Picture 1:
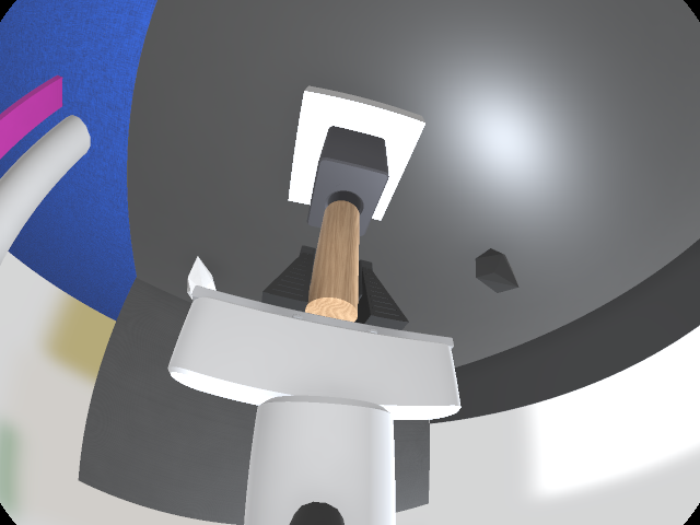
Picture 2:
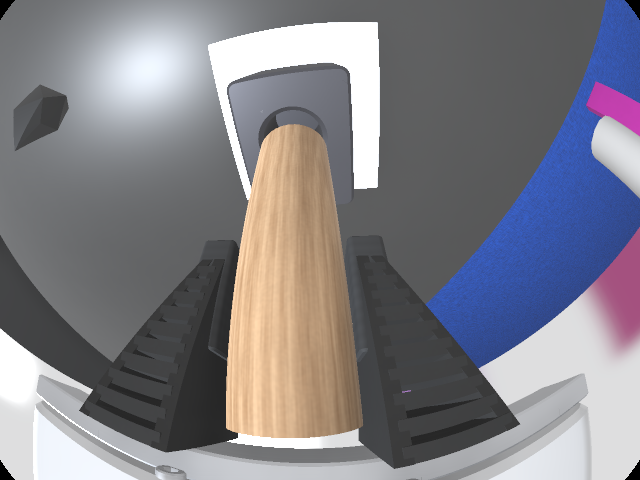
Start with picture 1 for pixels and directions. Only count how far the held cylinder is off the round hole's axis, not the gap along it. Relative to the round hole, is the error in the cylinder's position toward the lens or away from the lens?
Toward the lens

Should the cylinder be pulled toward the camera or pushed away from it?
pushed

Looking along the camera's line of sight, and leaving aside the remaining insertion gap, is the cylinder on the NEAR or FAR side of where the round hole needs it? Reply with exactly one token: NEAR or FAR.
NEAR

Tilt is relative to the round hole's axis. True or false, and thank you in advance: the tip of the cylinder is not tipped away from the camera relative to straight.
False

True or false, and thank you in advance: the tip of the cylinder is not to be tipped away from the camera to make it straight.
True

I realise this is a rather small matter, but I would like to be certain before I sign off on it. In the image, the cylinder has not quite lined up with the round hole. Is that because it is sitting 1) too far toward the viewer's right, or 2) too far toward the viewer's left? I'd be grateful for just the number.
2
